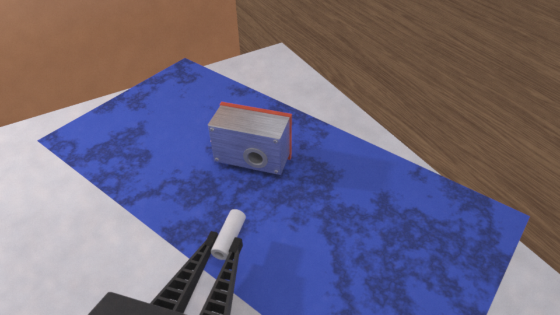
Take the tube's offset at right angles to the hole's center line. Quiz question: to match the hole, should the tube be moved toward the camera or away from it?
Away from it
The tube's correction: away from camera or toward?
Away from the camera.
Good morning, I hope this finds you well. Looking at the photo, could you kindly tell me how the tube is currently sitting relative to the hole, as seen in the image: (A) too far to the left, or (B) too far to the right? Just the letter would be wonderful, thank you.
B
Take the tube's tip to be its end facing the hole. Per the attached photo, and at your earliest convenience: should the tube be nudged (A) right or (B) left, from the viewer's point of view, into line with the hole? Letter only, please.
B
